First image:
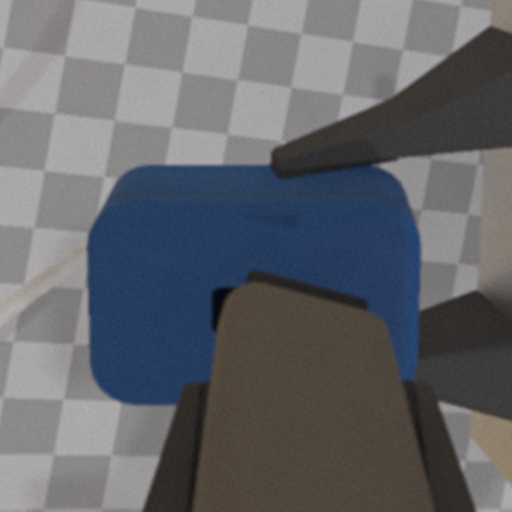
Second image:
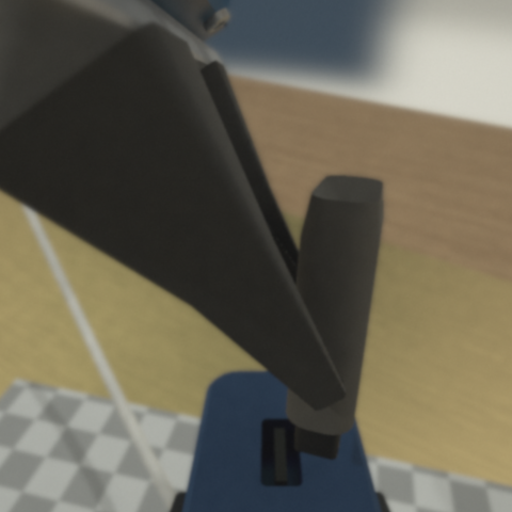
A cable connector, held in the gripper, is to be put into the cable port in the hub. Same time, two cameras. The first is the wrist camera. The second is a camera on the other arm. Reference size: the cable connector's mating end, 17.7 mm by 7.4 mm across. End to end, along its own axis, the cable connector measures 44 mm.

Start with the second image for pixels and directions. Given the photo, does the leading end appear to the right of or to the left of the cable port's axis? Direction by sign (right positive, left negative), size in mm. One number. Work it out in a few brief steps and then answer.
Leading end at [322, 421], cable port at [280, 449]
Gap along the axis ≈ 11.1 mm
Pushed straight in, it lands at [320, 468]
Its miss has a component of 40.6 px right
Scale that way ≈ 5.1 px/mm
Offset = 40.6 / 5.1 = 8.0 mm
Final answer: 8.0
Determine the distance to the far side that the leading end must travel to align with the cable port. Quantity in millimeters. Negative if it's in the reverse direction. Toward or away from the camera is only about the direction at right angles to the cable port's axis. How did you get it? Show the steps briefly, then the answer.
The second image: leading end at [322, 421], cable port at [280, 449]
The first image: leading end at [302, 307], cable port at [269, 310]
Let g be the gap along the axis, d the offset away from the second image's camera, and s the offset to the right in the second image
s ≈ 8.0 mm
In the second image it looks 4.9 mm out along the axis: 0.73 g + 0.68 d - 0.04 s = 4.9
In the first image it looks 4.7 mm across the axis (right is positive): -1.0 d + 0.05 s = 4.7
Solving: g = 11.2 mm, d = -4.3 mm
Final answer: 4.3
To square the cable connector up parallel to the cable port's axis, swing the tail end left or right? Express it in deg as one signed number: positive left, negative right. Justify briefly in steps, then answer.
Leading end at [322, 421]
30 mm back along its center line: [340, 271]
If it were straight, that would be at [330, 269]
The difference has a component of 9.8 px right
At about 6.22 px/mm, that's 9.8 / 6.22 = 1.6 mm
Its tail end leans asin(1.6 / 30) = 3° that way, so its leading end points left
Final answer: 3
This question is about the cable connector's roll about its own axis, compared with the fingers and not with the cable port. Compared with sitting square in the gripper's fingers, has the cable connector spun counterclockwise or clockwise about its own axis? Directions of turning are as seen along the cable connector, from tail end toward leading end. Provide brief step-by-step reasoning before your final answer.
Across its leading end, its midline runs from [303, 416] to [342, 426]
Square in the fingers, that would run from [302, 420] to [342, 422]
So it's rolled about 16° clockwise
Final answer: clockwise
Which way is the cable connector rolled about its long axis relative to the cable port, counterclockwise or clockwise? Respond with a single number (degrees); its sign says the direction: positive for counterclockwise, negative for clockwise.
-16
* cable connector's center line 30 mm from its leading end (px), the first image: [311, 461]
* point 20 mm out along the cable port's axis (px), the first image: [264, 399]
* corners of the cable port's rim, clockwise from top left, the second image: [261, 418], [296, 418], [303, 486], [260, 486]
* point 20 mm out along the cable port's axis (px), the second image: [281, 364]
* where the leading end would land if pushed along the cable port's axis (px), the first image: [301, 265]
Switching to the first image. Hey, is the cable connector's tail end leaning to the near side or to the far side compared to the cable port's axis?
near side
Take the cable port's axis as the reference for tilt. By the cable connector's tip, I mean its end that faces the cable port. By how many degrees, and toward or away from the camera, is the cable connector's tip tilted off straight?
3 degrees, away from the camera.
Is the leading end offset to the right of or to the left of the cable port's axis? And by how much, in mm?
right, 5.0 mm
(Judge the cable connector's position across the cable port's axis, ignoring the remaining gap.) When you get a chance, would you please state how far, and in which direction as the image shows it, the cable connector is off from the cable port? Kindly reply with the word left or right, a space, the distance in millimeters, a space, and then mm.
right 5.0 mm
